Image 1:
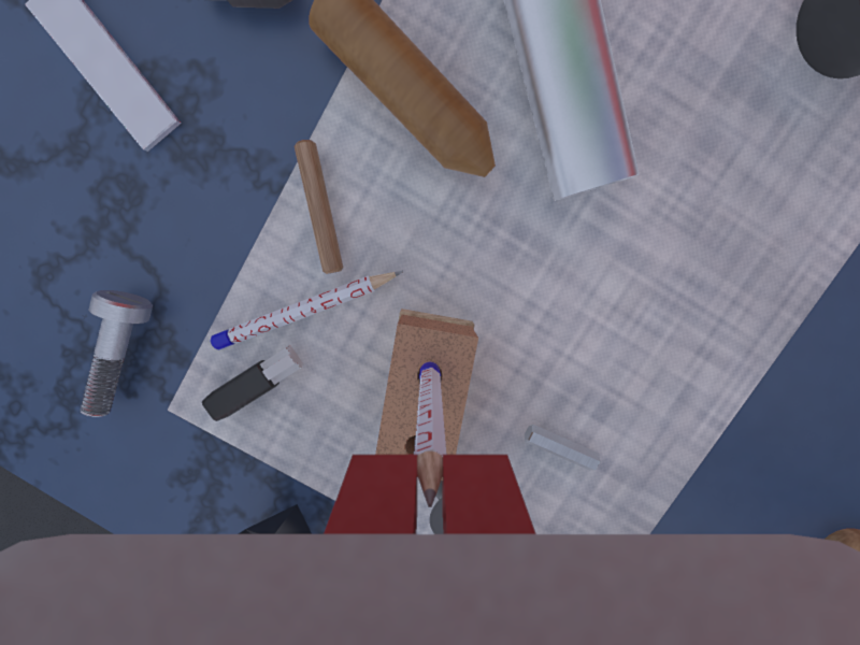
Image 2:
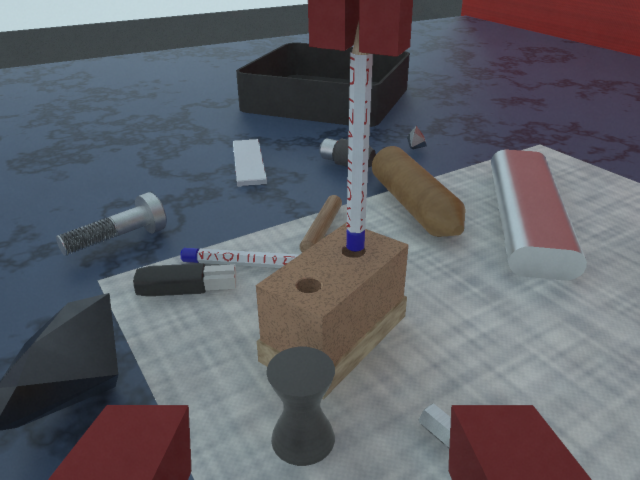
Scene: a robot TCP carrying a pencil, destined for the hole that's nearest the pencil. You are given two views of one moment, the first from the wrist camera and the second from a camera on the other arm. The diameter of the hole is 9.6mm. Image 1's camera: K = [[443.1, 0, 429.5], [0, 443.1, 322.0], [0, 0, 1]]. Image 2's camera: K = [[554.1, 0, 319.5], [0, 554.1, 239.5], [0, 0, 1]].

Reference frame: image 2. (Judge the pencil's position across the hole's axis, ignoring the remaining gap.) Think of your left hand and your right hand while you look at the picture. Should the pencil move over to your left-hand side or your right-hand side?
It should move over to the left-hand side.

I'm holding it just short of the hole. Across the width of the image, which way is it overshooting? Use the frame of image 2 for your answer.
To the right.

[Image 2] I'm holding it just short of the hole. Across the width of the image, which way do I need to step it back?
To the left.

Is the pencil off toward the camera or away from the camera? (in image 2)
away from the camera
